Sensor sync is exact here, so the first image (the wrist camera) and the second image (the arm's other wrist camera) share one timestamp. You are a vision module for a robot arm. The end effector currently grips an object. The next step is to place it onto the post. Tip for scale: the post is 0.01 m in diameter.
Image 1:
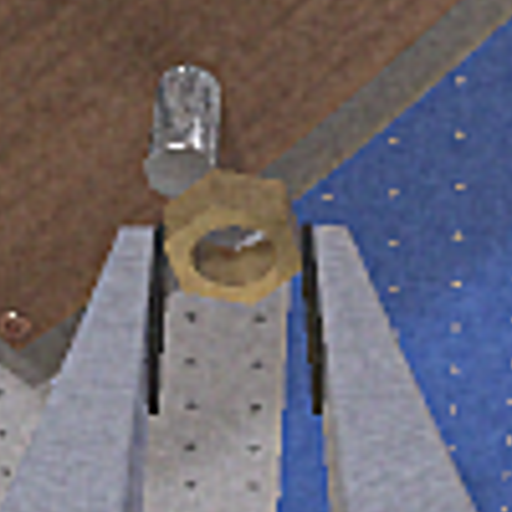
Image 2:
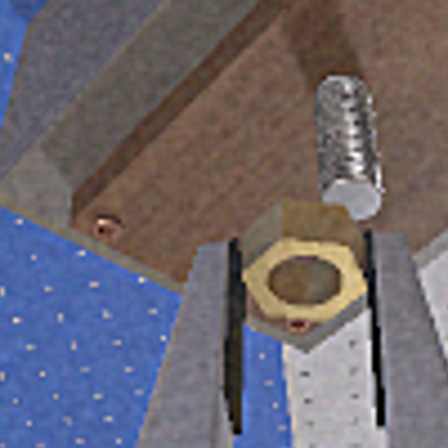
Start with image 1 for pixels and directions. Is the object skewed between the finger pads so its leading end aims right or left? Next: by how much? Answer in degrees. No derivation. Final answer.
0°
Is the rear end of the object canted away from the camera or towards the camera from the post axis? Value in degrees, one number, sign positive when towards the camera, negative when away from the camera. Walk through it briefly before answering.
If it were straight, the object would be seen about 35° from end-on
It's seen about 39° from end-on
Its rear end leans 39 - 35 = 4° away from the camera, so its leading end points towards the camera
So: -4
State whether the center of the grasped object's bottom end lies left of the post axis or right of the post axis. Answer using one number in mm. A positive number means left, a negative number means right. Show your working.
Leading end at (233, 218), post at (180, 173)
Gap along the axis ≈ 8.6 mm
Pushed straight on, it lands at (234, 184)
Its miss has a component of 54.3 px right
Scale that way ≈ 7.3 px/mm
Offset = 54.3 / 7.3 = 7.4 mm
So: -7.4
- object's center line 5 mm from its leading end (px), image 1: (233, 240)
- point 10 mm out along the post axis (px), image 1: (176, 212)
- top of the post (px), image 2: (351, 201)
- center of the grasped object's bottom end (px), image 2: (304, 239)
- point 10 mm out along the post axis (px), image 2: (355, 250)
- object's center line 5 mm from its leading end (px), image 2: (304, 263)
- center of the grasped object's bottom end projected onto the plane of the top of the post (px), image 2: (302, 196)
